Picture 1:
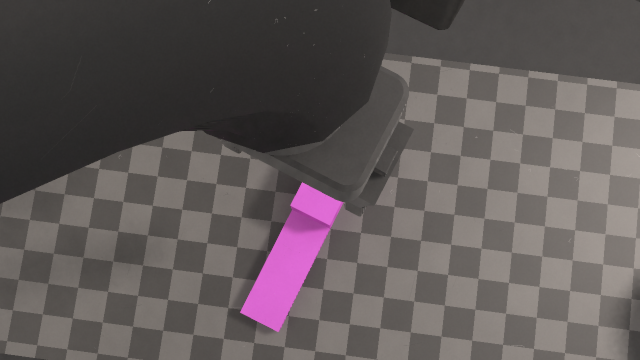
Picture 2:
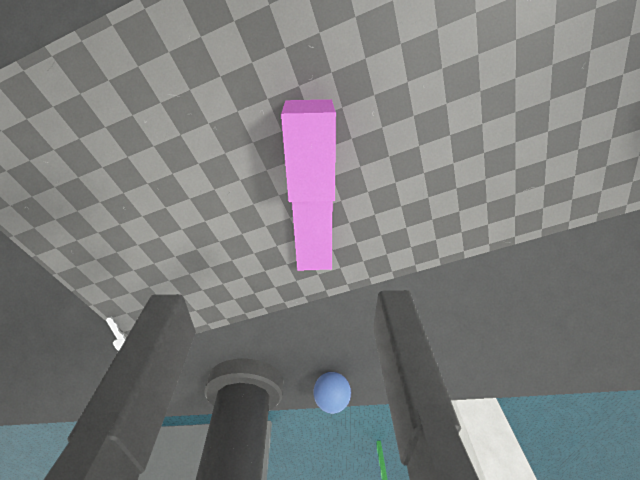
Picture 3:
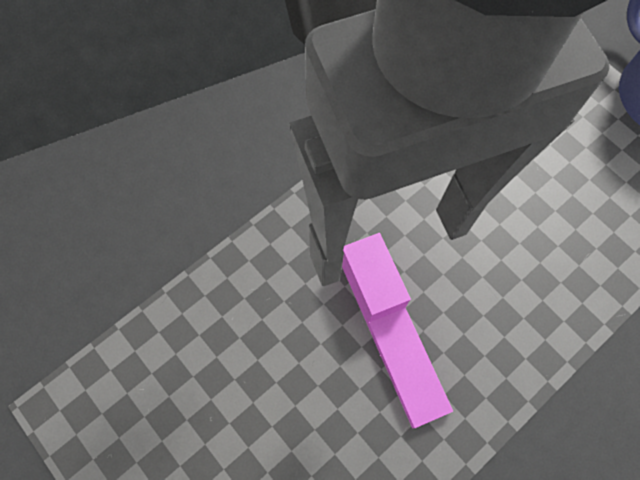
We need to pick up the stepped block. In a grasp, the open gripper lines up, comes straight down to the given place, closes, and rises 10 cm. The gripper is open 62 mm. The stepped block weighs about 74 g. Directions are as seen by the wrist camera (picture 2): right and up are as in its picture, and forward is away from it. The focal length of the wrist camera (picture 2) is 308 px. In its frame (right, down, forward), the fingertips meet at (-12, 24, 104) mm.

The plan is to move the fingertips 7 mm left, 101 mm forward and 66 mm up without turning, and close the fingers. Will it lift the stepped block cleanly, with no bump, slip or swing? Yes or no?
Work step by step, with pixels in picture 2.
Open fingertips: (244, 177) and (337, 176)
Their height above the table: 20 mm
Way in: clear.
The fingers overlap it by 17 mm from their tips.
Width at the pads: 29 mm
Once gripped, the pads press on it head-on.
Weight: about 74 g
Center of mass: (311, 177), 3 mm horizontally from the middle of where it's gripped
The pads can hold that.
Answer: Yes
